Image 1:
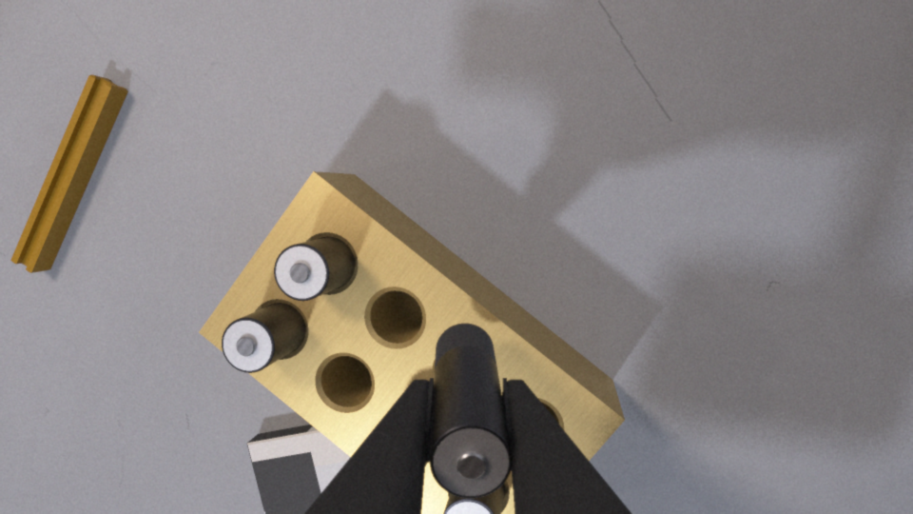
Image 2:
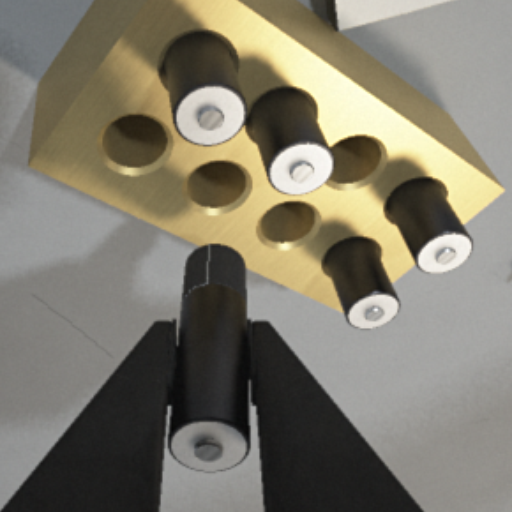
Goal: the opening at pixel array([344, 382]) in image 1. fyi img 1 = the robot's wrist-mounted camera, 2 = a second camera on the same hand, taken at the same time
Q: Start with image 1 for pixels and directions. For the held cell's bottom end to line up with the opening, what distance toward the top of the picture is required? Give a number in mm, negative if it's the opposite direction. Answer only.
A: -14.6

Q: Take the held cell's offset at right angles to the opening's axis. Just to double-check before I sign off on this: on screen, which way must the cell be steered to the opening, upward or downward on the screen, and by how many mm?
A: Downward, 14.6 mm

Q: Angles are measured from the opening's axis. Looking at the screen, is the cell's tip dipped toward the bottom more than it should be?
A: No

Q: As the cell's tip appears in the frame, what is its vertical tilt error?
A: Tip tilted up

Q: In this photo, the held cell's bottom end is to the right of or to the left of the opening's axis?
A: right

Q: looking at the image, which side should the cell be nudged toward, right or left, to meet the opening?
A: left
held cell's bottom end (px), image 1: (464, 350)
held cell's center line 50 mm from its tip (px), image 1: (471, 463)
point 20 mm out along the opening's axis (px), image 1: (319, 406)
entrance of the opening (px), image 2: (353, 163)
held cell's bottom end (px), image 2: (215, 267)
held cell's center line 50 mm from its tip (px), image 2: (208, 447)
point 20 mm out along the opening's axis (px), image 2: (379, 217)
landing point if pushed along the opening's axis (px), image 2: (206, 221)
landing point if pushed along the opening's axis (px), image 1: (473, 335)

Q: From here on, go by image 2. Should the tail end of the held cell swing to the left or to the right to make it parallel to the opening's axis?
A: right

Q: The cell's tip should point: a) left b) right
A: a

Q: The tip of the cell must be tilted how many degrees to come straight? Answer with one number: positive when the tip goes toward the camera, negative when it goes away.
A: +11°

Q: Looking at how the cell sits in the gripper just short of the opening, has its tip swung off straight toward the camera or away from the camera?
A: Its tip has swung 11° away from the camera.
